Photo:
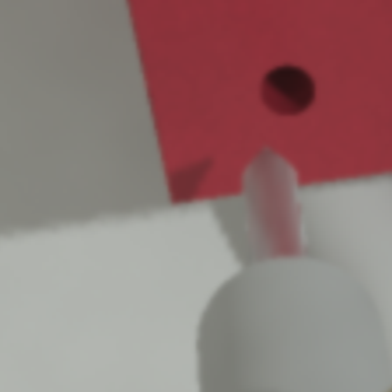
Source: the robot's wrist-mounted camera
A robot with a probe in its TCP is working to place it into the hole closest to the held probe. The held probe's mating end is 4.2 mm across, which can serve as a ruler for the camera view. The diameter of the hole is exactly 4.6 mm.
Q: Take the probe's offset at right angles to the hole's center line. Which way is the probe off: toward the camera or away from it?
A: Away from the camera, 1.9 mm.

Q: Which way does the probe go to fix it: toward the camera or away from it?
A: Toward the camera, 1.9 mm.

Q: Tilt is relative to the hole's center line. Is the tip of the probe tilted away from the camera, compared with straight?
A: Yes

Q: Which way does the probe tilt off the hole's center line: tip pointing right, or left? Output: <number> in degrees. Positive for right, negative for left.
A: -4

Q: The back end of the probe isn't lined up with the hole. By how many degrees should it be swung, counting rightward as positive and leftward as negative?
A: -4°

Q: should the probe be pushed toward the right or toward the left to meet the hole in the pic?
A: toward the right

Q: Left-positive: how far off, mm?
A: 1.7 mm

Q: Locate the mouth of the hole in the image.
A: (287, 90)

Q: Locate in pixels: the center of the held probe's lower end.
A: (265, 149)

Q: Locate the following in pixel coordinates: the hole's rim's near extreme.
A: (288, 65)

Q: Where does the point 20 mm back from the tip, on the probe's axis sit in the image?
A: (279, 256)

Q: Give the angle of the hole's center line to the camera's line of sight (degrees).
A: 25

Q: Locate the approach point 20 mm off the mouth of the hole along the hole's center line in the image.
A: (286, 203)

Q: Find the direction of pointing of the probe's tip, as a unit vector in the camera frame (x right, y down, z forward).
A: [-0.07, -0.48, 0.88]

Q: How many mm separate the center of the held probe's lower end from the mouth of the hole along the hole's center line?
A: 7.1 mm

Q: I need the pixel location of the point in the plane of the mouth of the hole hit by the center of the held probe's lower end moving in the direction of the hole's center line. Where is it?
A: (266, 111)
